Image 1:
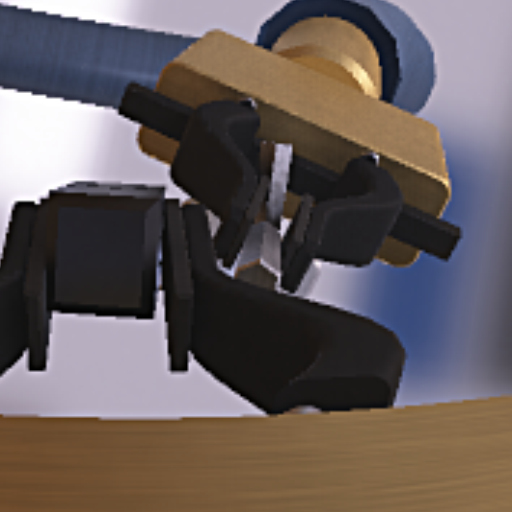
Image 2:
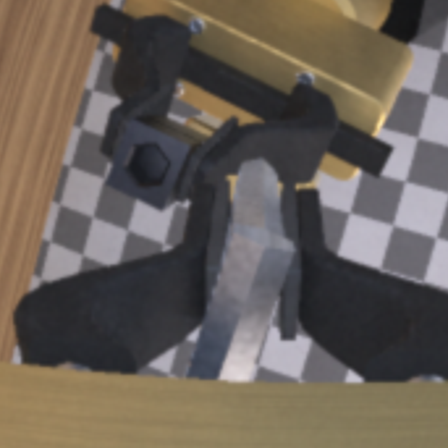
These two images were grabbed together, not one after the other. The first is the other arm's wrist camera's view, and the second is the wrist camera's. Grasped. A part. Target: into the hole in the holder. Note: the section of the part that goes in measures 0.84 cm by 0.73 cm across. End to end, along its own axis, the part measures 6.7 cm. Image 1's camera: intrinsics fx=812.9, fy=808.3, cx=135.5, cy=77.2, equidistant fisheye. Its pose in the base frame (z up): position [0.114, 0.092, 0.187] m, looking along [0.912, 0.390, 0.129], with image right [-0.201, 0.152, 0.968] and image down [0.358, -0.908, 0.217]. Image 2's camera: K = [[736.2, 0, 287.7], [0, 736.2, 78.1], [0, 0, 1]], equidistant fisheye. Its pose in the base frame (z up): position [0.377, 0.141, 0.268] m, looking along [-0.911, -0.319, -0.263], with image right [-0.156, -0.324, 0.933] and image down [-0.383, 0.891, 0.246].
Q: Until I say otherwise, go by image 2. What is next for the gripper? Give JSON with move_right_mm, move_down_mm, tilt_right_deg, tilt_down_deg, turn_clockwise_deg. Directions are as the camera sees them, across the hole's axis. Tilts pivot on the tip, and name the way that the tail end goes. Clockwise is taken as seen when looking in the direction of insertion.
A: {"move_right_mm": -23.2, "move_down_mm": -2.0, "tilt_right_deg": -6, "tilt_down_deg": -3, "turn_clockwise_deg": 5}
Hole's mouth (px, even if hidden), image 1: [118, 231]
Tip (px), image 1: [256, 284]
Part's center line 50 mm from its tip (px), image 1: [261, 243]
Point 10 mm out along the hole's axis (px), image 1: [123, 225]
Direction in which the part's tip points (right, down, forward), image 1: [-0.17, -0.07, -0.98]
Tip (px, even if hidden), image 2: [256, 177]
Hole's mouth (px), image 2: [146, 165]
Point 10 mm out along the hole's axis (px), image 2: [133, 170]
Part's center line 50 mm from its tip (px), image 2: [254, 241]
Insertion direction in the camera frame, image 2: [0.06, 0.02, 1.00]
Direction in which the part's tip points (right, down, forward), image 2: [-0.04, -0.04, 1.00]
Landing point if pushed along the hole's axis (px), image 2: [256, 176]
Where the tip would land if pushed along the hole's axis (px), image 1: [256, 285]
